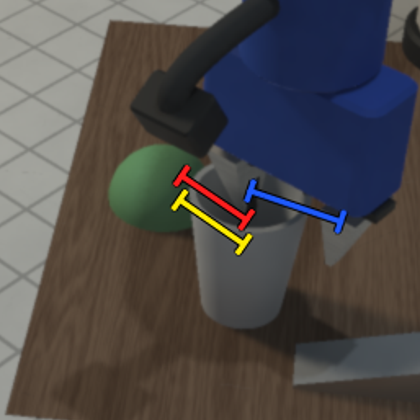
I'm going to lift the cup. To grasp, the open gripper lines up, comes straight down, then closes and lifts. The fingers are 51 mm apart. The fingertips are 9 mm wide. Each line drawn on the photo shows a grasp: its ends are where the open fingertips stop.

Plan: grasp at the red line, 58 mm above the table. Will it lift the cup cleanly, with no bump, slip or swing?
Yes
